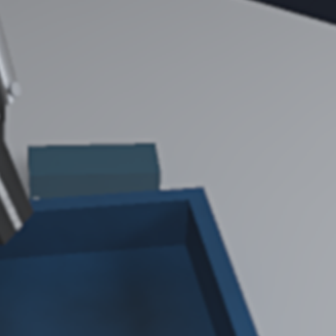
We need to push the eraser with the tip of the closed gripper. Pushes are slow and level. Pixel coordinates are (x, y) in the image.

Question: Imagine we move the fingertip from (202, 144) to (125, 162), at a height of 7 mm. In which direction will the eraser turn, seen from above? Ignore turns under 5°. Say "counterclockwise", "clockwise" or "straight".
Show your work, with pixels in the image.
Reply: In the image, it goes mostly left.
The center of mass is at (93, 170).
The push's line passes through the center of mass.
Pushing left, through the center of mass, slides it with almost no turn.
Answer: straight
